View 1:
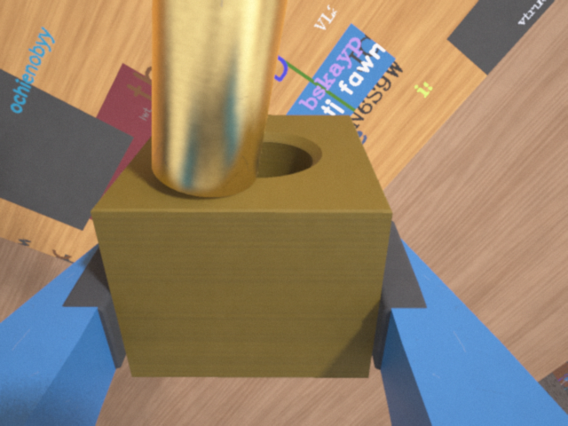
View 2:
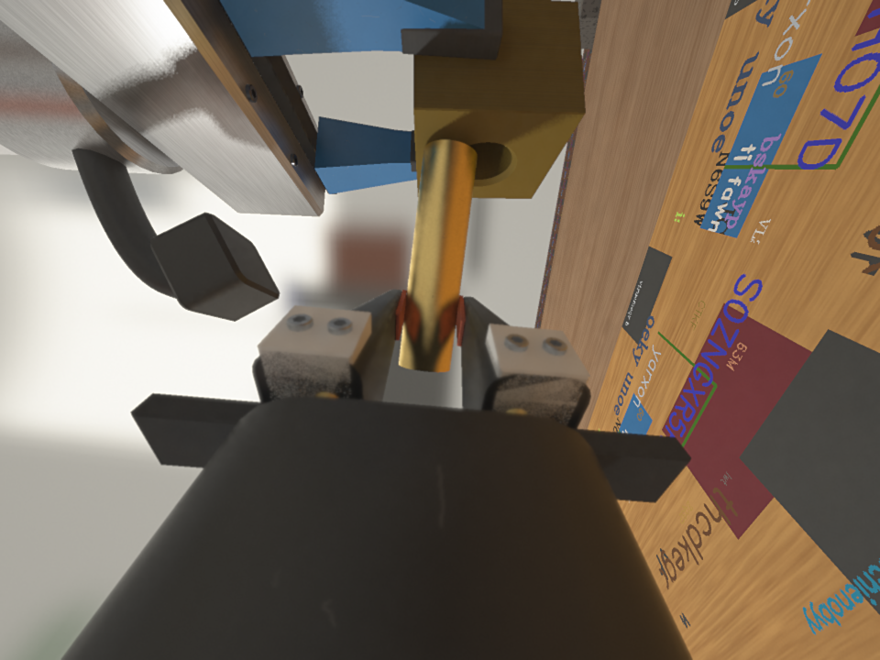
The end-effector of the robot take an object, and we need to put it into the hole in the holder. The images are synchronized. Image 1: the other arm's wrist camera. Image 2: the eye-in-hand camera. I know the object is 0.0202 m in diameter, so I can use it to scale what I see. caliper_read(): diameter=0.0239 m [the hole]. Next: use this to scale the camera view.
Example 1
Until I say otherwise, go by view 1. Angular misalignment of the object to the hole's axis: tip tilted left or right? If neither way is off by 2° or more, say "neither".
Left
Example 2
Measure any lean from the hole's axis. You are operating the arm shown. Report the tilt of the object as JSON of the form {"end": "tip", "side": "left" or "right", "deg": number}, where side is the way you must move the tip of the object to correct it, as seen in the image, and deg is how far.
{"end": "tip", "side": "right", "deg": 9.5}
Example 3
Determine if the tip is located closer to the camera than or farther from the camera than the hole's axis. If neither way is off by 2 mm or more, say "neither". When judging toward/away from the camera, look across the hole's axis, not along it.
Closer
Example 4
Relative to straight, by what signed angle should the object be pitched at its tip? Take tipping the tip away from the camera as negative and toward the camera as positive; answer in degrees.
+8.5°
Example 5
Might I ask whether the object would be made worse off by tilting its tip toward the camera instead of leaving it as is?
No
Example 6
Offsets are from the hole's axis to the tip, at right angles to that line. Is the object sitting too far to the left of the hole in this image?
Yes
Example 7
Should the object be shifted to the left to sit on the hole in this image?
No
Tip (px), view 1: (205, 166)
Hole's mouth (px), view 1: (260, 151)
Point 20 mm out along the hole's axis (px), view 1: (257, 58)
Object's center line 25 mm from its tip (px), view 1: (217, 33)
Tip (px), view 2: (450, 155)
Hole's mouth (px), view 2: (482, 166)
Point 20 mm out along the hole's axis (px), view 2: (483, 213)
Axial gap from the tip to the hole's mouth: 2 mm
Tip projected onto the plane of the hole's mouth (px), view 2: (450, 149)
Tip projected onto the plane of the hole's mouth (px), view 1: (206, 177)
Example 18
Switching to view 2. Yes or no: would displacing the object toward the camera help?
No
